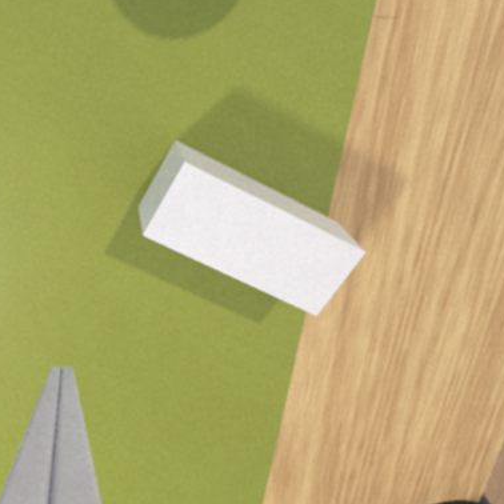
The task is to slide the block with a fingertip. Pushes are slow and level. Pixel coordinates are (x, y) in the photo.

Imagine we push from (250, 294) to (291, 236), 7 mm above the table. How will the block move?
It slides, and turns counterclockwise by about 30° (seen from above).
